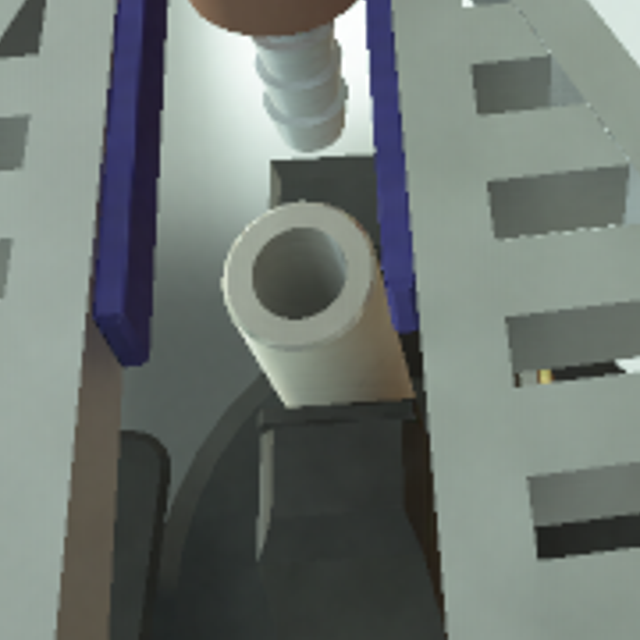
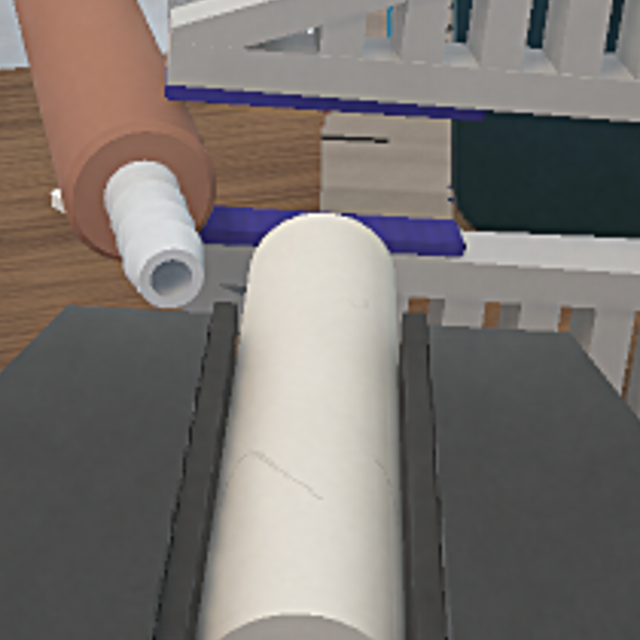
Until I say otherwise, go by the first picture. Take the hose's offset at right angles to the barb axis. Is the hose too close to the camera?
Yes.
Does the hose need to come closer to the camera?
No.
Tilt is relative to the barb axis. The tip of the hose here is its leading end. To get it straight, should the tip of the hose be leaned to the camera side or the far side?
Lean it 15° to the far side.
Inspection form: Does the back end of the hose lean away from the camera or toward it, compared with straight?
The back end leans 15° away from the camera.
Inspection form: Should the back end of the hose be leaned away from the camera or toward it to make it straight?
The back end should be leaned 15° toward the camera.
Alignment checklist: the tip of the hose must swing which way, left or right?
right
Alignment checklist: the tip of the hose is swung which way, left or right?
left
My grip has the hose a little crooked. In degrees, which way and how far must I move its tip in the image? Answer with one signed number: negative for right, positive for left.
-3°
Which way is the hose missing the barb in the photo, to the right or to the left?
It's missing it to the left.
